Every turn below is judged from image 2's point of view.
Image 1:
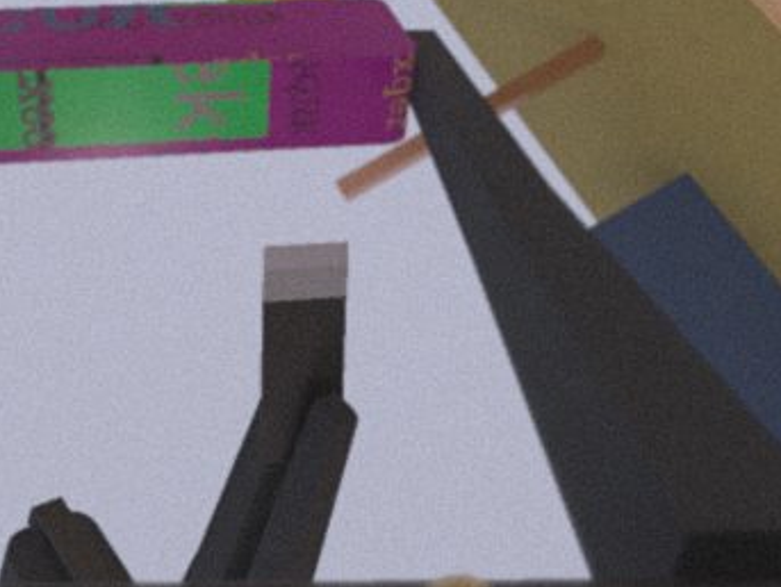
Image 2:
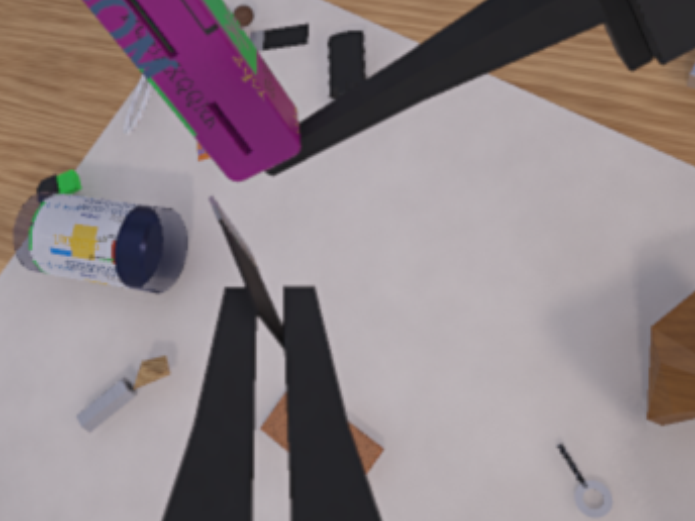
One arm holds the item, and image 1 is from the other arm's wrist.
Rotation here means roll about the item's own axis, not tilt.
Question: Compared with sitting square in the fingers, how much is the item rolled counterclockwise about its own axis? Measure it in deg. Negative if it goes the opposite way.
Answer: +29
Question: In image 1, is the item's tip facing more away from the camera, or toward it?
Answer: toward
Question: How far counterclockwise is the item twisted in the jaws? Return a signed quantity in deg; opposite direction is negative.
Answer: +29
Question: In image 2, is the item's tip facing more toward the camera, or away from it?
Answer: away
